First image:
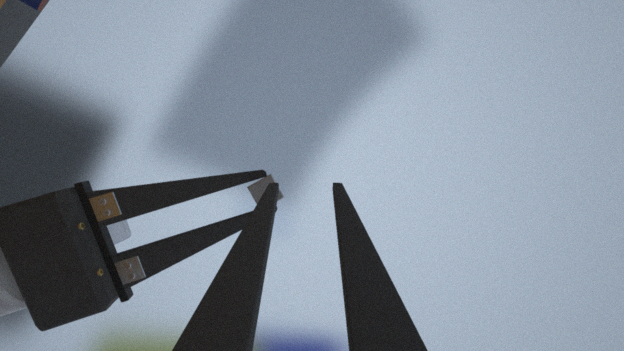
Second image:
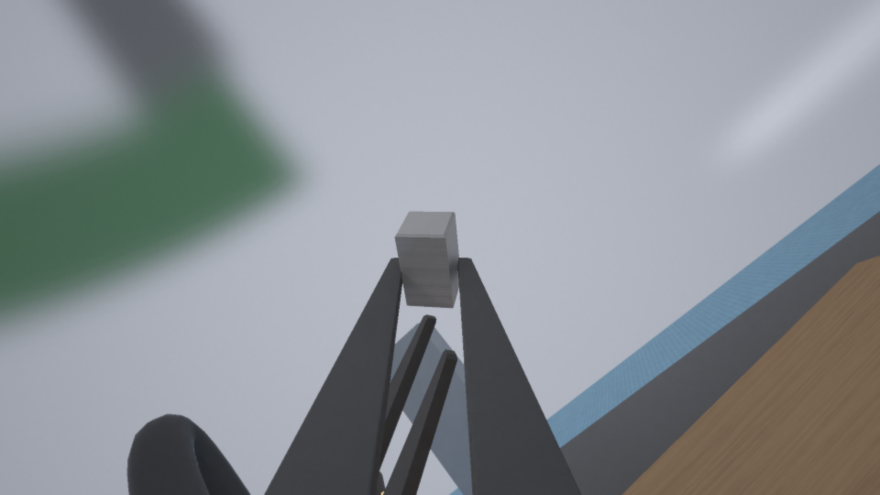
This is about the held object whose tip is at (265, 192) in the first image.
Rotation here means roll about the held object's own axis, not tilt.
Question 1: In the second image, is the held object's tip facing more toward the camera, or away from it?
Away

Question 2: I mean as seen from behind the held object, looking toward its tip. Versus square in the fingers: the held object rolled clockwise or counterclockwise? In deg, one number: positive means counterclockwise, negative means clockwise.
-12
